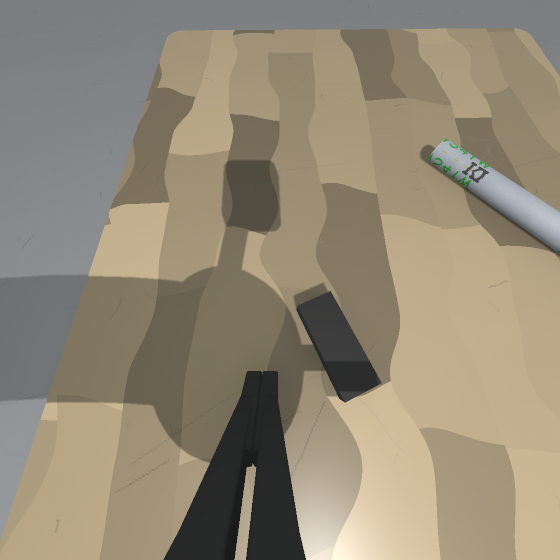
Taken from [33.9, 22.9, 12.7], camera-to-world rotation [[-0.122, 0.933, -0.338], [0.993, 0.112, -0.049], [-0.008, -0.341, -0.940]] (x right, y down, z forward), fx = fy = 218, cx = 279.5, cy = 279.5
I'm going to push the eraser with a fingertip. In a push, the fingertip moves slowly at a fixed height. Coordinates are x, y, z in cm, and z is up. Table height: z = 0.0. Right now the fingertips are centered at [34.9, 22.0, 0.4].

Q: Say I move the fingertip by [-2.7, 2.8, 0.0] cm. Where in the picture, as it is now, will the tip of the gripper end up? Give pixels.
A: [320, 332]

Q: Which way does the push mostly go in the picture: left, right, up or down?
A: right

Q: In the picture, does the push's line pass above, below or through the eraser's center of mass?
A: Above it

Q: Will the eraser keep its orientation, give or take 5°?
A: No.

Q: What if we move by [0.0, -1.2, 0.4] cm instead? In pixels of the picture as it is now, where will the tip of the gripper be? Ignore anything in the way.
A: [237, 375]

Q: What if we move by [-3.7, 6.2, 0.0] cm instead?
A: [381, 321]
